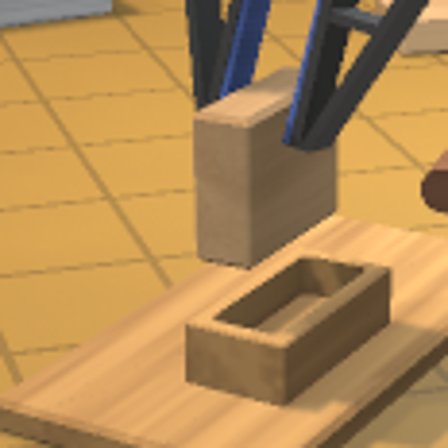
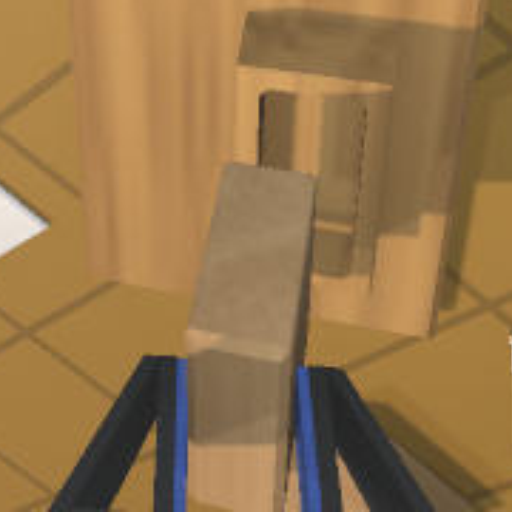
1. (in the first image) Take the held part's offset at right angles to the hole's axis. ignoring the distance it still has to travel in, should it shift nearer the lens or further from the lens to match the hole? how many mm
nearer the lens, 0.8 mm
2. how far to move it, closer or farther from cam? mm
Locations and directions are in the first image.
closer, 0.8 mm
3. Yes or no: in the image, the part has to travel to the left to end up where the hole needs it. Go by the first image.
No
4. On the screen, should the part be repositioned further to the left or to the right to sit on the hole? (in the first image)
It should be repositioned further to the right.
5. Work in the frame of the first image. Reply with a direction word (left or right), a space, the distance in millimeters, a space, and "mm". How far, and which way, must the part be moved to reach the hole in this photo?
right 3.5 mm
